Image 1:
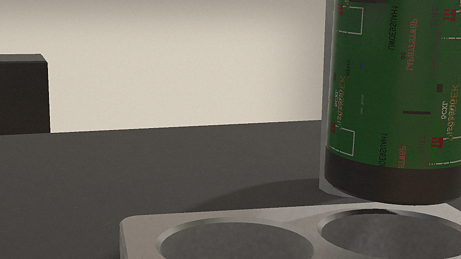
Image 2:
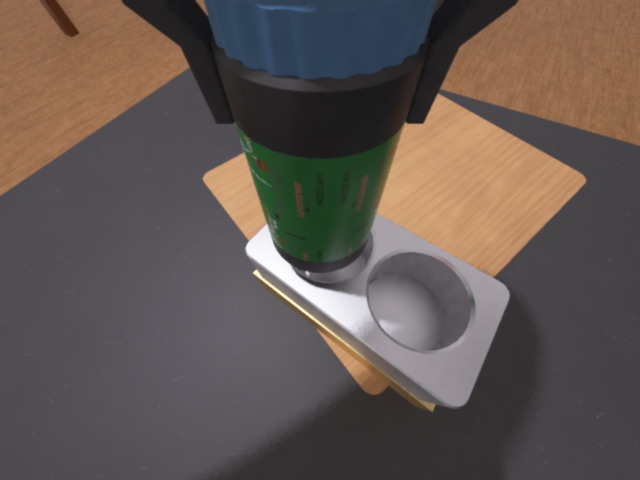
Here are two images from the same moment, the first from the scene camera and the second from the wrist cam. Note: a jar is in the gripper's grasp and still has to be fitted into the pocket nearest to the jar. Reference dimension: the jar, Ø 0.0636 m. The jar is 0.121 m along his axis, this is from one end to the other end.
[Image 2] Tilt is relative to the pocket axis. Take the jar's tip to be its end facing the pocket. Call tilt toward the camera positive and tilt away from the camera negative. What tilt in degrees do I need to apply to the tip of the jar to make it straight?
-2°
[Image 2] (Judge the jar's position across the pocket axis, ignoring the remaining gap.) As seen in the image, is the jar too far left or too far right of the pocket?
Too far left
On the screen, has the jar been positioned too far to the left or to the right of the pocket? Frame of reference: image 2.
It has been positioned too far to the left.
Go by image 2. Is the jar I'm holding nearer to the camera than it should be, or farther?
It's nearer than it should be.
